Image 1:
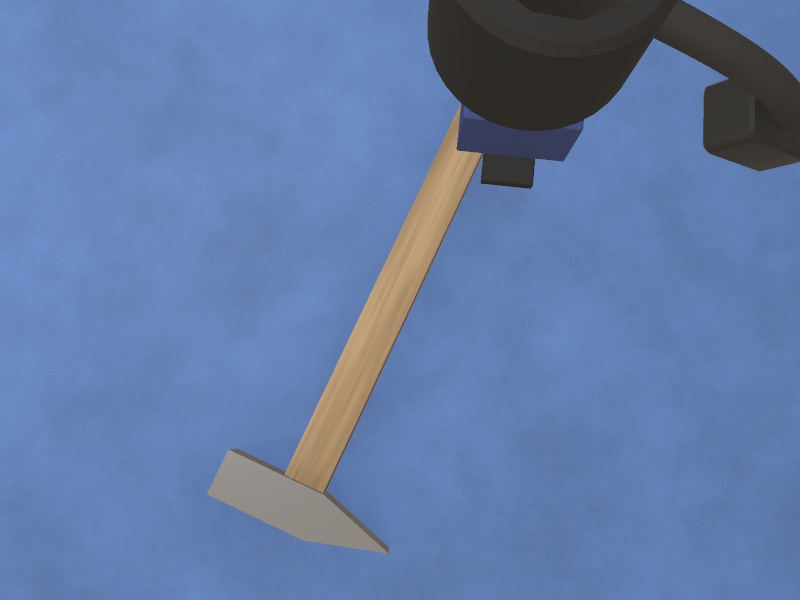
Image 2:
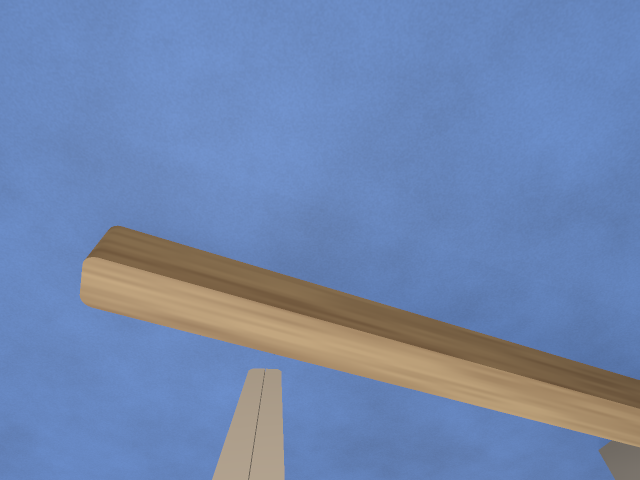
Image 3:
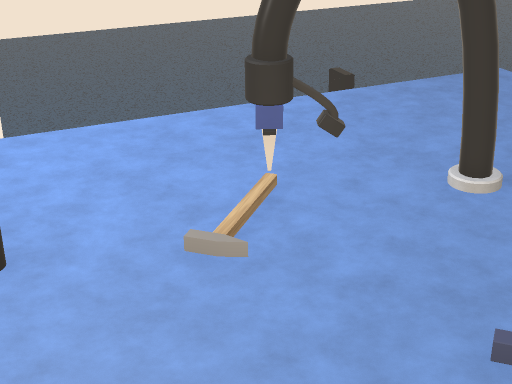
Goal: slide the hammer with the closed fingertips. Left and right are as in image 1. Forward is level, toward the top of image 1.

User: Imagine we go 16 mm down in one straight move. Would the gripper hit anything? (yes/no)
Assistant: no
